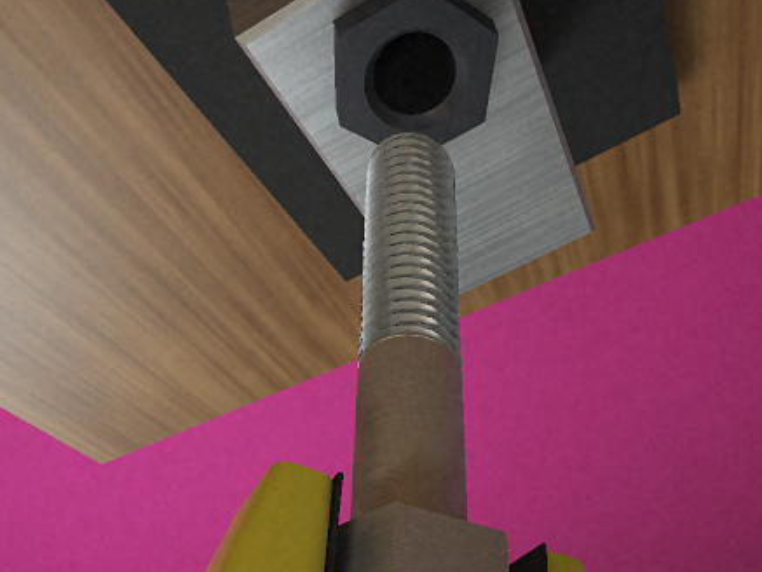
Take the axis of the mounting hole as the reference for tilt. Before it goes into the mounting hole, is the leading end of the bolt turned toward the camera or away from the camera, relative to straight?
away
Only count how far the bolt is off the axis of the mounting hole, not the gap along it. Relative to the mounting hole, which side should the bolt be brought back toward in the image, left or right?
Right
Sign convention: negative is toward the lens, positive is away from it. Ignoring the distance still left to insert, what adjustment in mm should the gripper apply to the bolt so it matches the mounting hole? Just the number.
2
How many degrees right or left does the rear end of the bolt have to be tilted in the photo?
9° right.
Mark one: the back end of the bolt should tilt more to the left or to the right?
right
